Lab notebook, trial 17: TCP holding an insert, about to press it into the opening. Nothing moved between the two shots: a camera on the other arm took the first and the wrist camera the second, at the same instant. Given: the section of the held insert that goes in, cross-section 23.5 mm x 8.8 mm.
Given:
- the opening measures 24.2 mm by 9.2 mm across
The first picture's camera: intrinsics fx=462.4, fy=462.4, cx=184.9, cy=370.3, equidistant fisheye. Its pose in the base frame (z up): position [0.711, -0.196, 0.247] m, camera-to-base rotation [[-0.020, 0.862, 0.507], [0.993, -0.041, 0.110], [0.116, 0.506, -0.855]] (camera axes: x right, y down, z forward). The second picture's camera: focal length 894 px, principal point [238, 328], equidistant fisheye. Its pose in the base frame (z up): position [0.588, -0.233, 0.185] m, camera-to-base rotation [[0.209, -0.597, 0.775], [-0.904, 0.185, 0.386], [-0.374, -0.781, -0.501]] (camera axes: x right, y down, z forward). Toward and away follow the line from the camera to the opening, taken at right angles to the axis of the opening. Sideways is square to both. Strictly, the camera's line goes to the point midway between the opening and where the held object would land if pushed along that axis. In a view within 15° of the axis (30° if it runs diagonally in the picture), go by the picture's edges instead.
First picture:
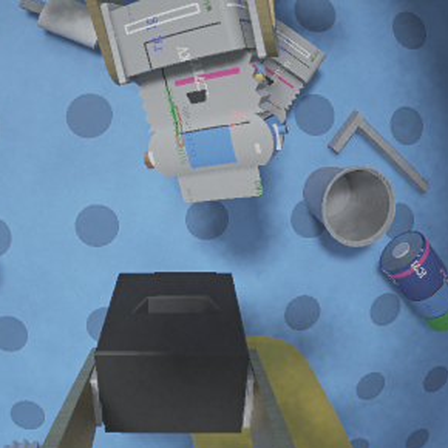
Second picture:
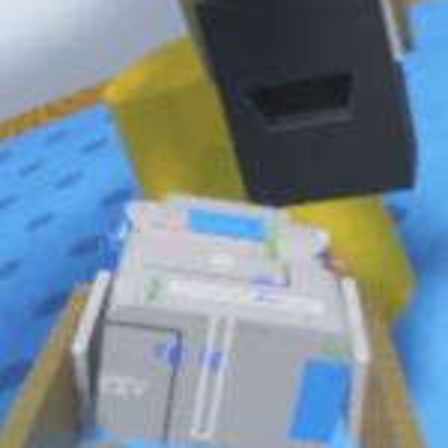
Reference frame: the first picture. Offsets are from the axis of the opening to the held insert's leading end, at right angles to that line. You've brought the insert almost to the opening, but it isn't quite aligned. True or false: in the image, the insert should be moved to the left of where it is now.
True

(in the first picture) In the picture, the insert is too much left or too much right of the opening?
Too much right

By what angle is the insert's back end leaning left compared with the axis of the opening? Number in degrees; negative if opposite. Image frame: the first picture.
14

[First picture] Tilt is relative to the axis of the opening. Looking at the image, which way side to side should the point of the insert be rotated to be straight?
Left

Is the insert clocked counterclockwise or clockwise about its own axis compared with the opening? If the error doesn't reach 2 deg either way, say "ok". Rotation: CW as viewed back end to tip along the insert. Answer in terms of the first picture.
Clockwise

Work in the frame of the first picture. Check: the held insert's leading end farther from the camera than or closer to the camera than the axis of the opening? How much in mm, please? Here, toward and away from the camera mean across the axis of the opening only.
Farther, 12.9 mm

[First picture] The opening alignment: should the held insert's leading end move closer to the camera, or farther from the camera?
Closer

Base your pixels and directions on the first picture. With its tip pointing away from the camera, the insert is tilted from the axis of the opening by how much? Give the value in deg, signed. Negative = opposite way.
0

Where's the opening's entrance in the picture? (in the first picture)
[177, 304]

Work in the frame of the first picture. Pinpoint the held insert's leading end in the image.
[227, 194]

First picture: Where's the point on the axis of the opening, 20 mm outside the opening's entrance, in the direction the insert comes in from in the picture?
[176, 237]

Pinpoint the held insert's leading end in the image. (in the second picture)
[222, 221]

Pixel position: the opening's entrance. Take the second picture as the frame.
[302, 102]

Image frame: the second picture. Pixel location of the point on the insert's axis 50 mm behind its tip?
[222, 358]

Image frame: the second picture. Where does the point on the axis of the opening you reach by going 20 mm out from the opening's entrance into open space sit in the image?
[286, 133]

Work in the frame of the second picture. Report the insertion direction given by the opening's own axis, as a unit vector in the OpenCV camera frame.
[0.21, -0.52, 0.83]

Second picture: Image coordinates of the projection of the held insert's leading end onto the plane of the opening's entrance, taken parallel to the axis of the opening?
[252, 166]

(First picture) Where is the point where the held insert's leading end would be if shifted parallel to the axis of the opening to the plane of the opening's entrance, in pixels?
[223, 285]

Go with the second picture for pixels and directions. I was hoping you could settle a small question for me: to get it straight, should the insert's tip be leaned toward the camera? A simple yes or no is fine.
Yes

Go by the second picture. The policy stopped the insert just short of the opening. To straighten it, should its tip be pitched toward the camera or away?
Its tip should be pitched toward the camera.

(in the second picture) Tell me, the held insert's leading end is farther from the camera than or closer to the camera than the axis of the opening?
Farther
